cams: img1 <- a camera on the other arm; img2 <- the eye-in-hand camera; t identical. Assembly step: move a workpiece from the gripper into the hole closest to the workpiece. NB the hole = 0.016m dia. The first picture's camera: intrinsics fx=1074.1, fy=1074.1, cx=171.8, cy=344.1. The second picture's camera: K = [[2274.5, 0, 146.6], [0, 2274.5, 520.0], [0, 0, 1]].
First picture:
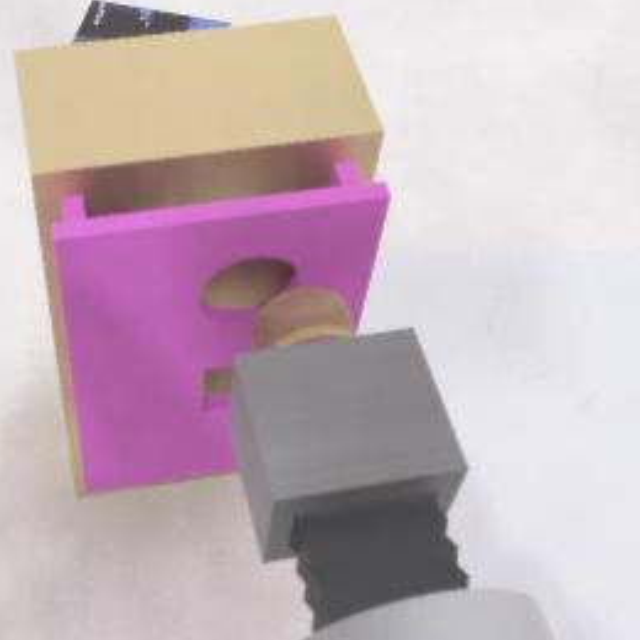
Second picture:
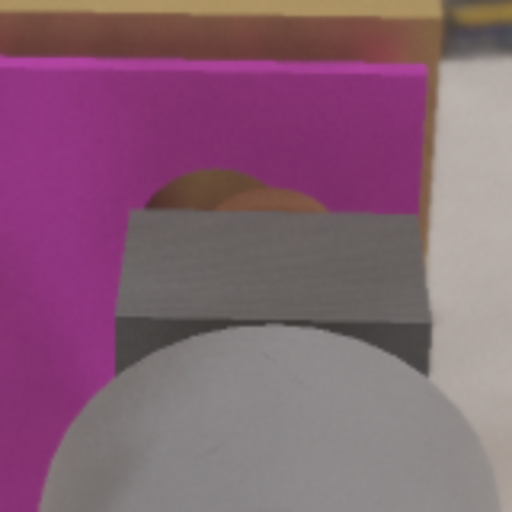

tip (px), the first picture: [297, 318]
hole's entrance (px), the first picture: [250, 291]
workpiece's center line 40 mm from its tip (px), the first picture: [377, 567]
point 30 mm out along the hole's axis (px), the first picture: [297, 462]
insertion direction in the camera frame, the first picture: [-0.18, -0.80, 0.57]
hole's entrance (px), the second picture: [216, 246]
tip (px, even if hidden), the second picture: [271, 258]
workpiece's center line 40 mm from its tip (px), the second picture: [270, 464]
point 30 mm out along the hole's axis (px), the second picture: [205, 388]
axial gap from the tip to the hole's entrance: 8 mm
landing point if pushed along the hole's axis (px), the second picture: [271, 225]
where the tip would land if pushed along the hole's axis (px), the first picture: [285, 277]

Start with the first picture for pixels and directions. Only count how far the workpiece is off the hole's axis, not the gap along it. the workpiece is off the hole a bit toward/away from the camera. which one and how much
toward, 1 mm

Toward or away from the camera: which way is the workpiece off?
Toward the camera

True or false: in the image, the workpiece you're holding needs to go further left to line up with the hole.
True

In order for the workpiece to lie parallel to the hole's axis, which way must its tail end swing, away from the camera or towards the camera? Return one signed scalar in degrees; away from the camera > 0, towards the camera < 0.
0
